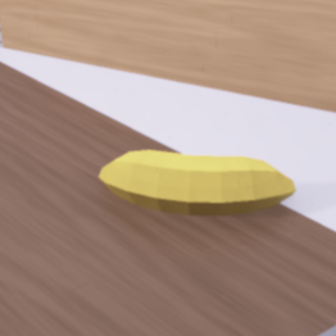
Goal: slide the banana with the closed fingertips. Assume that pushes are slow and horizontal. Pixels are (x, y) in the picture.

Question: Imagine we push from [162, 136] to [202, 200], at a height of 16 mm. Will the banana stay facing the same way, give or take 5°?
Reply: No
